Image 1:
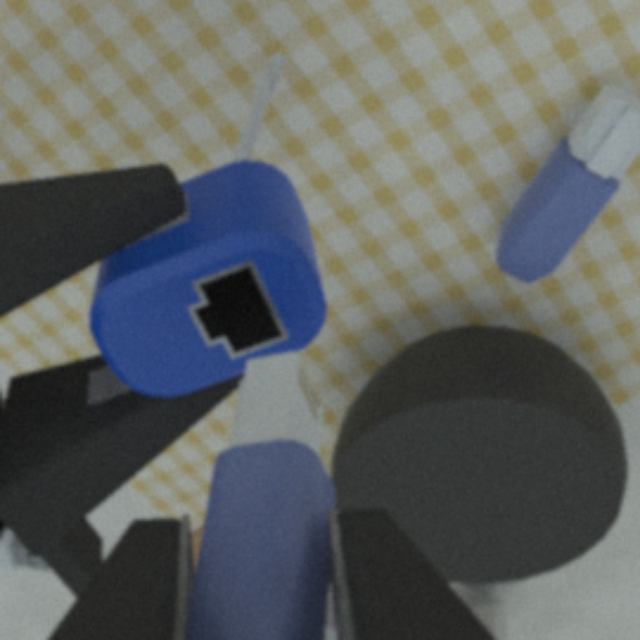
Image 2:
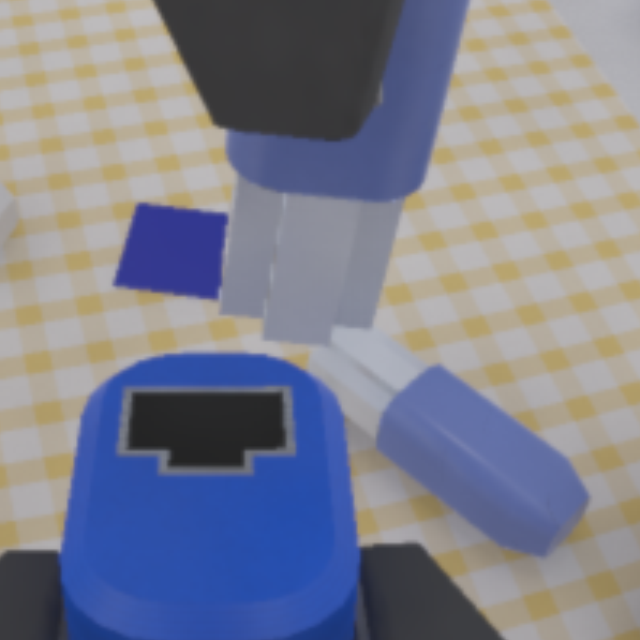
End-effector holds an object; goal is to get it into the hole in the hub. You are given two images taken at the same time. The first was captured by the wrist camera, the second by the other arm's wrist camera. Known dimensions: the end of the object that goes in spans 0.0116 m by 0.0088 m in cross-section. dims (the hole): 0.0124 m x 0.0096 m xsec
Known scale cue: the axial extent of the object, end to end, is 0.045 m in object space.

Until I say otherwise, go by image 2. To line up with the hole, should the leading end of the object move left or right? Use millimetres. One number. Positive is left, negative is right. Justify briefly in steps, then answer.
Tip at (295, 293), hole at (206, 420)
Gap along the axis ≈ 10.0 mm
Pushed straight in, it lands at (293, 396)
Its miss has a component of 86.2 px right
Scale that way ≈ 12.43 px/mm
Offset = 86.2 / 12.43 = 6.9 mm
Answer: 6.9
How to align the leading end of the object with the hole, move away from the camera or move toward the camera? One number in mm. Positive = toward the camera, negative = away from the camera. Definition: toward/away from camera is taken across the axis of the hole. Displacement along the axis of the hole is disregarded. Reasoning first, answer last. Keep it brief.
Image 2: tip at (295, 293), hole at (206, 420)
Image 1: tip at (286, 384), hole at (241, 310)
Let g be the gap along the axis, d the offset away from image 2's camera, and s the offset to the right in image 2
s ≈ 6.9 mm
In image 2 it looks 9.6 mm out along the axis: 0.78 g + 0.63 d - 0.03 s = 9.6
In image 1 it looks 5.2 mm across the axis (right is positive): 0.95 d + 0.32 s = 5.2
Solving: g = 10.0 mm, d = 3.1 mm
Answer: 3.1
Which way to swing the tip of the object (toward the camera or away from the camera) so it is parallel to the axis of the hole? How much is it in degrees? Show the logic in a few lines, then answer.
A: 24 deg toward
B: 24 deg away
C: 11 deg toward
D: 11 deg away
If it were straight, the object would be seen about 57° from end-on
It's seen about 46° from end-on
Its tail end leans 57 - 46 = 11° toward the camera, so its tip points away from the camera
Answer: C
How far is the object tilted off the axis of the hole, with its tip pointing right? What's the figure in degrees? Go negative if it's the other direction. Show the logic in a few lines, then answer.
Tip at (295, 293)
10 mm back along its center line: (314, 196)
If it were straight, that would be at (297, 179)
The difference has a component of 15.6 px right
At about 13.72 px/mm, that's 15.6 / 13.72 = 1.1 mm
Its tail end leans asin(1.1 / 10) = 6° that way, so its tip points left
Answer: -6
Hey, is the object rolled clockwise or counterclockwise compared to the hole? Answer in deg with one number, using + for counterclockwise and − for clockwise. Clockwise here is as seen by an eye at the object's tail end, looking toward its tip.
-2
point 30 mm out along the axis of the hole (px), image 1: (250, 455)
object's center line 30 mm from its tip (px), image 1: (263, 580)
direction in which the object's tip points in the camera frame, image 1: [0.11, -0.59, 0.80]
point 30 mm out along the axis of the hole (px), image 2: (199, 71)
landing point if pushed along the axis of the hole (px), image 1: (280, 341)
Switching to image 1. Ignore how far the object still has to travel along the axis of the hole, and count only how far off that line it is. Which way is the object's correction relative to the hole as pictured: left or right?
Left
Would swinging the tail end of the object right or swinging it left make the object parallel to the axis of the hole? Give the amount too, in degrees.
right, 10 deg
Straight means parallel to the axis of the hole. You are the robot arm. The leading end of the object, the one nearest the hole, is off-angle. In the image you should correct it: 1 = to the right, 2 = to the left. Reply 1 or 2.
2
